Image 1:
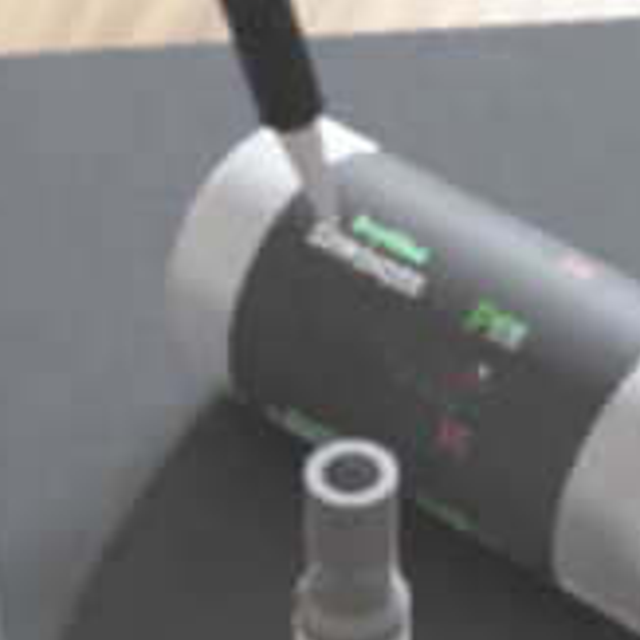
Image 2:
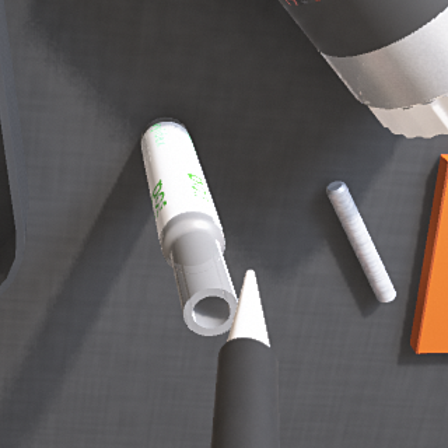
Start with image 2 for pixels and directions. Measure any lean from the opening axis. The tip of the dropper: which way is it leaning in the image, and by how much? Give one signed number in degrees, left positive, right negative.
-14°

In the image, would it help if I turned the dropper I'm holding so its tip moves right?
No

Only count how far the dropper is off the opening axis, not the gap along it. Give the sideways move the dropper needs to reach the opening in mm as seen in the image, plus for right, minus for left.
-10 mm

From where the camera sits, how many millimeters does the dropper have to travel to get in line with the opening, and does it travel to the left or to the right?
10 mm, to the left

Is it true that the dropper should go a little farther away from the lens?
Yes

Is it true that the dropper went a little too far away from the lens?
No
